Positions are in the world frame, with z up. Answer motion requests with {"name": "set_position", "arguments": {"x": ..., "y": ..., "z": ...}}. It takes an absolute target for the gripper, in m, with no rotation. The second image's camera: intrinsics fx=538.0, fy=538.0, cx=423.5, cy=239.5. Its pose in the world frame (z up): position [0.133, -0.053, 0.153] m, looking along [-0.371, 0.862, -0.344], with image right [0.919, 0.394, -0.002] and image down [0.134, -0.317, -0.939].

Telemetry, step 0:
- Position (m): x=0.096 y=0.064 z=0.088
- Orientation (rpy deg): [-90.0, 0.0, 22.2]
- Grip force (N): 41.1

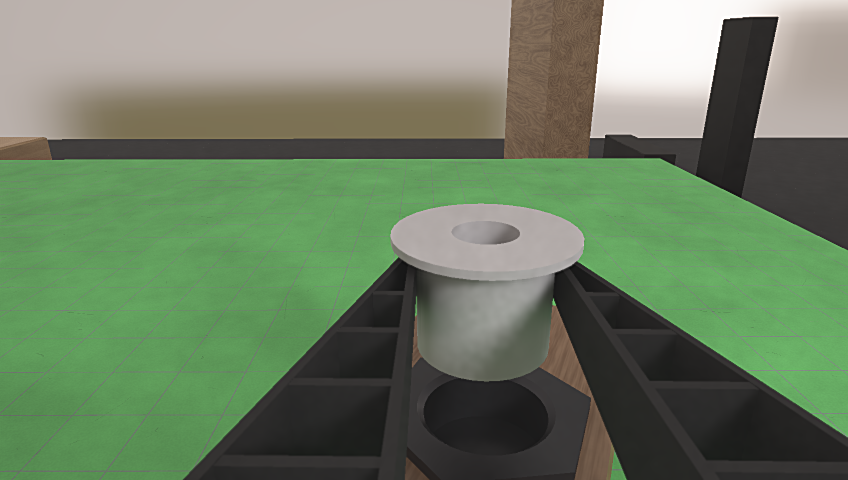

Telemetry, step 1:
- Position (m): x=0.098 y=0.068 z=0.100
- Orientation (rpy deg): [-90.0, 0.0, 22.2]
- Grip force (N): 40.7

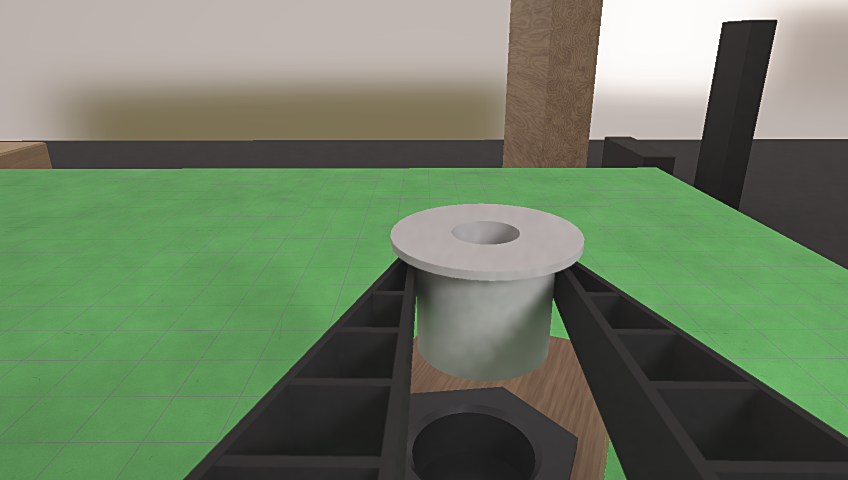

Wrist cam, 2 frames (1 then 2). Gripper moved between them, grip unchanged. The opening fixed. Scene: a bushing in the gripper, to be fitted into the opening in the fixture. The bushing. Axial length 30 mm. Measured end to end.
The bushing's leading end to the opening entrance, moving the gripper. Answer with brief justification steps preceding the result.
Now at x=0.098 y=0.068 z=0.100
Move by x=-0.001 y=-0.001 z=-0.033
x: 0.098 - 0.001 = 0.097
y: 0.068 - 0.001 = 0.067
z: 0.100 - 0.033 = 0.067
=> {"name": "set_position", "arguments": {"x": 0.097, "y": 0.067, "z": 0.067}}
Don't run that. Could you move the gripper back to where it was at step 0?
{"name": "set_position", "arguments": {"x": 0.096, "y": 0.064, "z": 0.088}}
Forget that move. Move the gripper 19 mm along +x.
{"name": "set_position", "arguments": {"x": 0.117, "y": 0.068, "z": 0.100}}
